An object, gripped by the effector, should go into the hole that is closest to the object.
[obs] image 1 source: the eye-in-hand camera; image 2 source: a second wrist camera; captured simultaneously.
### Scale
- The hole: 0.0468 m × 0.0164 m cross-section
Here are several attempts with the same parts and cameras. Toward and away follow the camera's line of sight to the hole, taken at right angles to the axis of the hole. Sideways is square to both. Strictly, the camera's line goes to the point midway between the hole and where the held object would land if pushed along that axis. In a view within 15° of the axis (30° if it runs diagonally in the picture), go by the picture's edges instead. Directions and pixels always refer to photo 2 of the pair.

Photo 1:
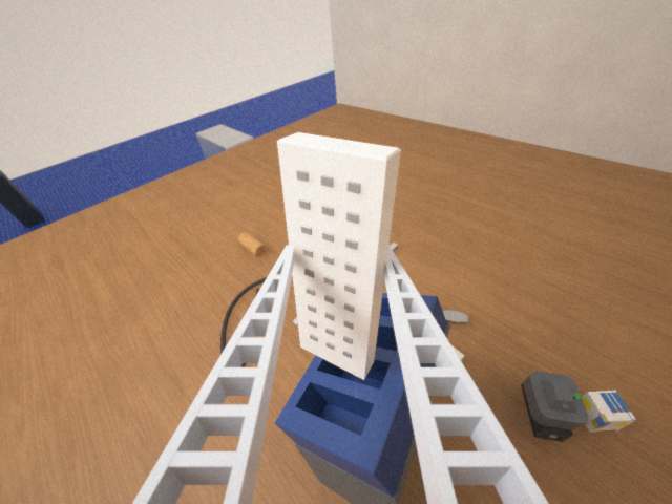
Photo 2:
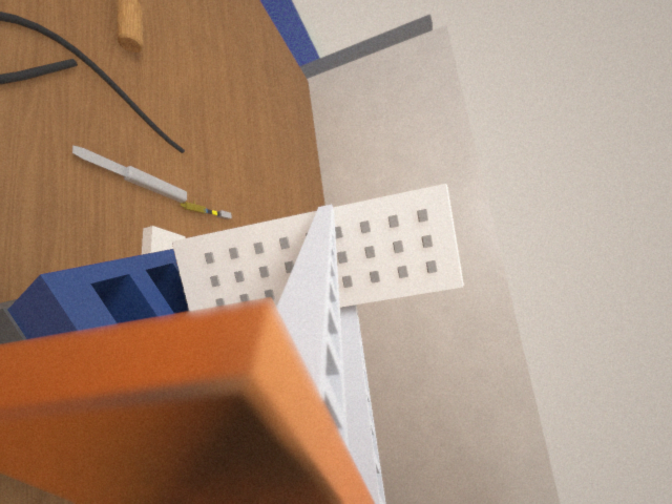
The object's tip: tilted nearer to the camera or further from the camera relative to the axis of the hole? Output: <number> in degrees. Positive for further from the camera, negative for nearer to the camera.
-4
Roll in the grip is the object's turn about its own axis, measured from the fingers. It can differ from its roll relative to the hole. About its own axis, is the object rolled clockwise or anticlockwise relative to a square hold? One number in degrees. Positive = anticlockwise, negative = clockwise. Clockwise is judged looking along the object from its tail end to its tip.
-30
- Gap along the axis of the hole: 0.0099 m

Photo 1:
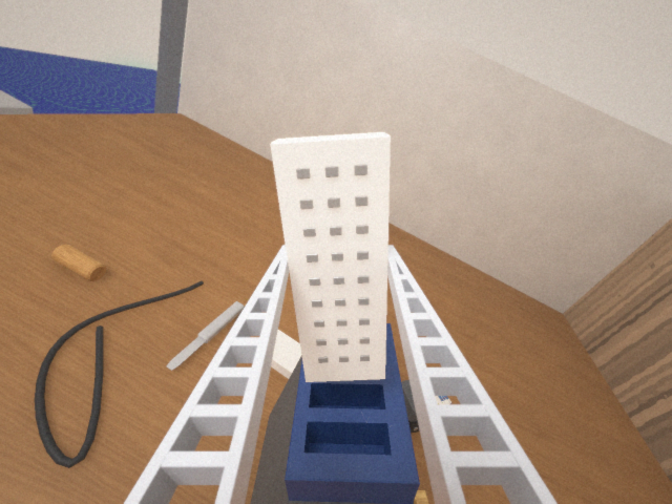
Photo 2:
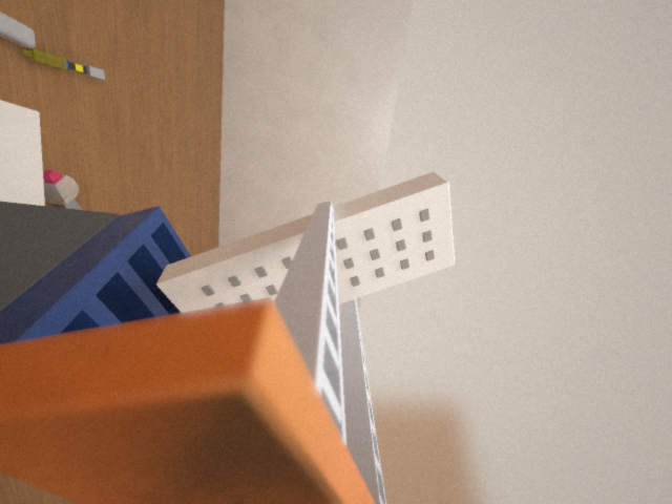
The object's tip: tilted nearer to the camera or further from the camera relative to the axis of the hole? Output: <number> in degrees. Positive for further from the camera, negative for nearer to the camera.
-2
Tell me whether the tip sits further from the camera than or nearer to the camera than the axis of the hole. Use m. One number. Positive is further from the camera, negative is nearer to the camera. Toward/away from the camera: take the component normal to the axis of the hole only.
-0.0037
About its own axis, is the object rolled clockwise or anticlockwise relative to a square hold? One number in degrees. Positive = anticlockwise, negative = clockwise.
0
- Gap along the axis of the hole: 0.0286 m

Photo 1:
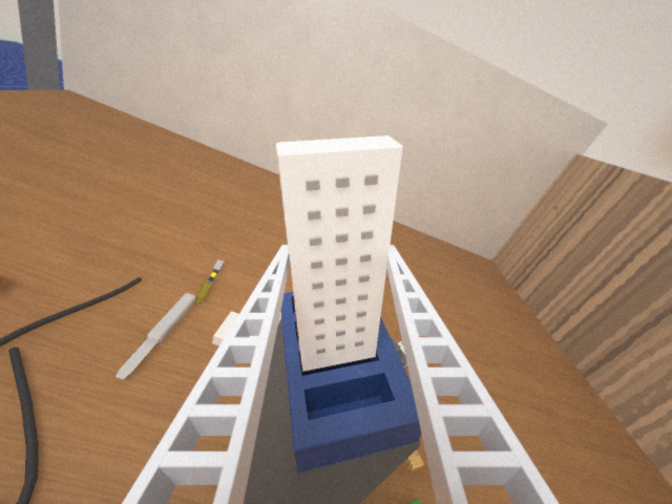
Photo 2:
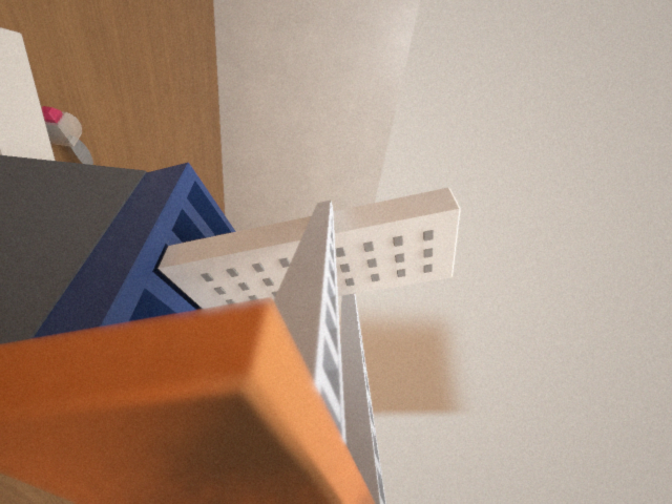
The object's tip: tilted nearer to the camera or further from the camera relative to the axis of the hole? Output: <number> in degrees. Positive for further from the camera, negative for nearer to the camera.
0
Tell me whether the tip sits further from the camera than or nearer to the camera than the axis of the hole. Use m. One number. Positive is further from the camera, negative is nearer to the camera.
-0.0002
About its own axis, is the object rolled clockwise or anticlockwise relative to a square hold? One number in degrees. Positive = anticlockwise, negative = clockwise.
13
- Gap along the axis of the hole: 0.0005 m
